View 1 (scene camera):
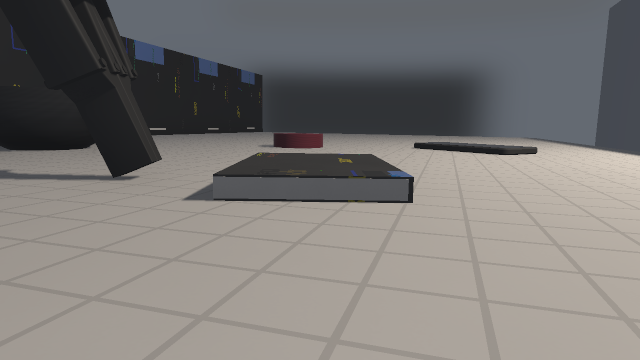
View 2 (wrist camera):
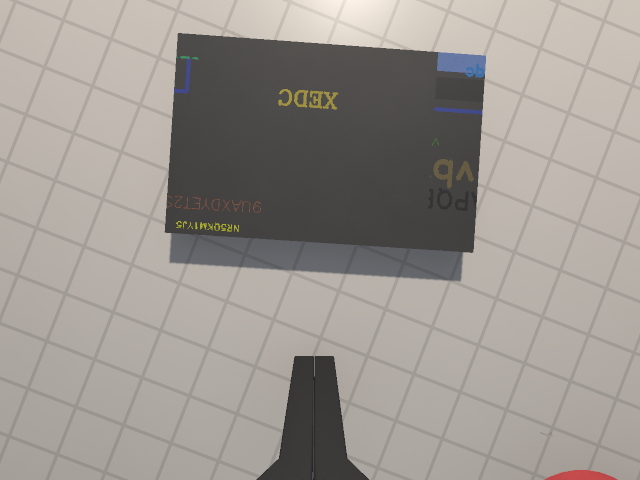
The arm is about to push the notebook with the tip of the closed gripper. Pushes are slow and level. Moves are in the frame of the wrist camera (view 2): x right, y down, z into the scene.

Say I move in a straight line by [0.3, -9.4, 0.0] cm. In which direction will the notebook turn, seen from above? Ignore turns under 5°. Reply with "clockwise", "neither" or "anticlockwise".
neither

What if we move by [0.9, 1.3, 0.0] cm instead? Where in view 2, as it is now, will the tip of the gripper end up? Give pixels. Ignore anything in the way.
[335, 408]

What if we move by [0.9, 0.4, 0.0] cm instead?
[334, 386]

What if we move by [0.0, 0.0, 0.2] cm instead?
[314, 375]
